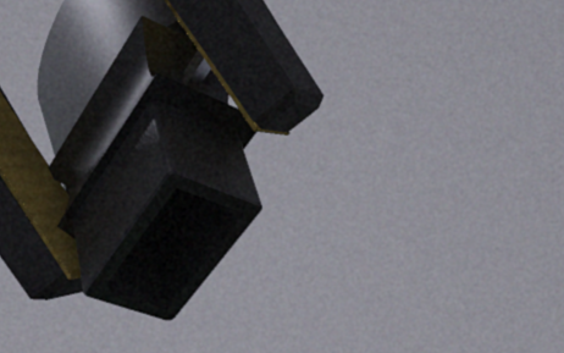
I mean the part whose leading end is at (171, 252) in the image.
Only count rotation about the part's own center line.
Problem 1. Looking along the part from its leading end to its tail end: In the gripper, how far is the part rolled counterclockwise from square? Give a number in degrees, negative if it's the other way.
+18
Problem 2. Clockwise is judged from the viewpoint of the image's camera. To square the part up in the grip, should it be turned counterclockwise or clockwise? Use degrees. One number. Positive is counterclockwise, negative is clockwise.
-18
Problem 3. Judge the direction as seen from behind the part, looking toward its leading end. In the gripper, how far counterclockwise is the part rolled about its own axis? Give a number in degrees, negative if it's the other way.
-18
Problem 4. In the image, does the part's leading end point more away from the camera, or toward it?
Toward
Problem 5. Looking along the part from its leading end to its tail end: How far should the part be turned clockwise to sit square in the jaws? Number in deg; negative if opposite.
+18
